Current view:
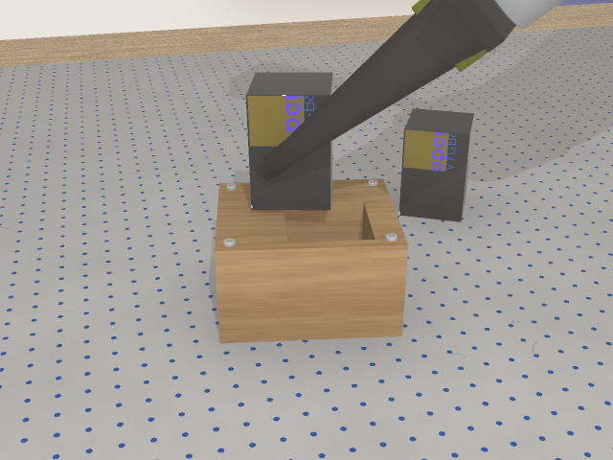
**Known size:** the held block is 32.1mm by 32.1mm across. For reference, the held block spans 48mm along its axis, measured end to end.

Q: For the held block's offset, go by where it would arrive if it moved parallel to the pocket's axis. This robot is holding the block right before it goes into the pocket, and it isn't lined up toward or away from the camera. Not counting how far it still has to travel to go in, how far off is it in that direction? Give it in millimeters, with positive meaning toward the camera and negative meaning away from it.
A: -20 mm

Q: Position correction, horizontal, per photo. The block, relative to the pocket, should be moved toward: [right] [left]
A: Right

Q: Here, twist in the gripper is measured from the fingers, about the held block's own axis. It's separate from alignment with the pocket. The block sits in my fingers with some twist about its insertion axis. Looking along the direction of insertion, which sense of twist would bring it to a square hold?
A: Clockwise

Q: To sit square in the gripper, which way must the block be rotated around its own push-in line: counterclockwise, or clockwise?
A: It must be rotated clockwise, by 20 degrees.

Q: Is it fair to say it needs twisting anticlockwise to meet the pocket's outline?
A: Yes
